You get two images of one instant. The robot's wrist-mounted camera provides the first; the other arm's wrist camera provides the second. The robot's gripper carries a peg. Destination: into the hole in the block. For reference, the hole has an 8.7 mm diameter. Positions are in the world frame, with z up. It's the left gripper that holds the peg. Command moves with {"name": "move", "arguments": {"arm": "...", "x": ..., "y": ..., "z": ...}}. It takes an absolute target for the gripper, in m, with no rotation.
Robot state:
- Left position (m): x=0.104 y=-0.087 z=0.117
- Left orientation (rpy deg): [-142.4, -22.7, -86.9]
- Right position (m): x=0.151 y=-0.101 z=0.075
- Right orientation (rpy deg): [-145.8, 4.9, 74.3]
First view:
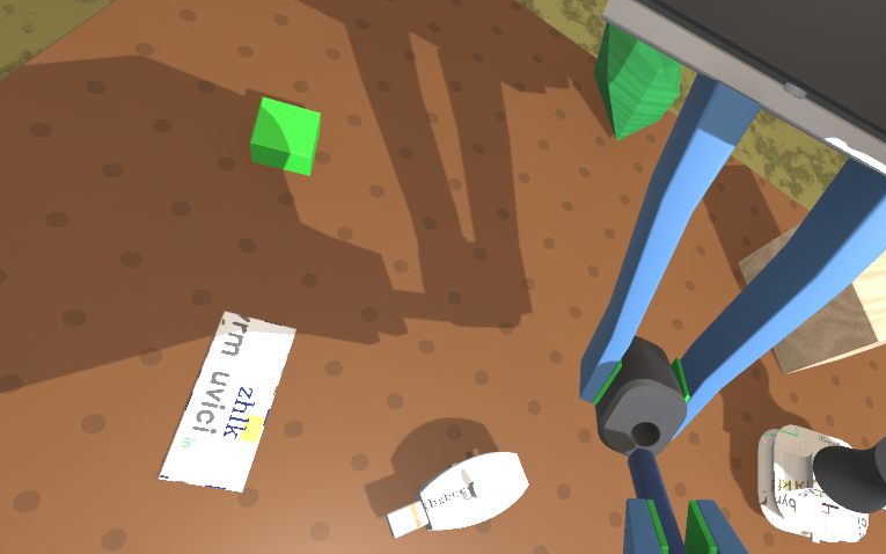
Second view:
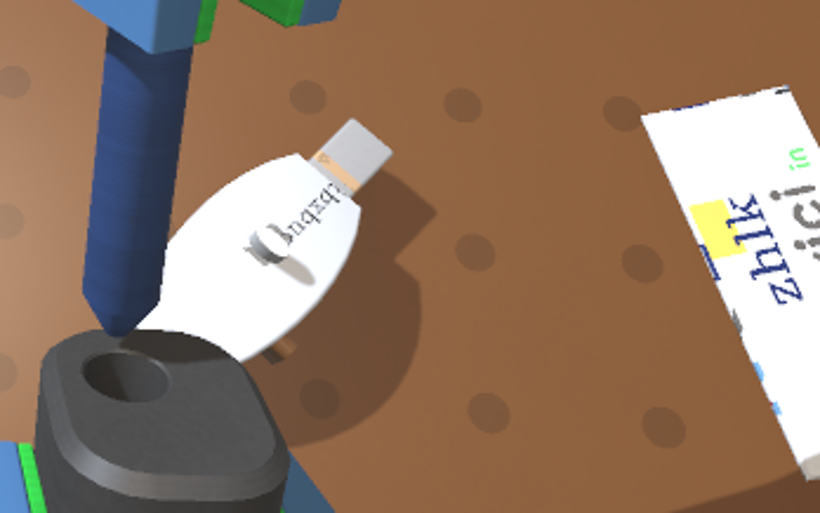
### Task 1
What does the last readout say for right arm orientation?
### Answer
[-145.8, 4.9, 74.3]
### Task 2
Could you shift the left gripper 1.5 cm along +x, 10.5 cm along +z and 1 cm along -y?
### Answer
{"name": "move", "arguments": {"arm": "left", "x": 0.119, "y": -0.097, "z": 0.222}}
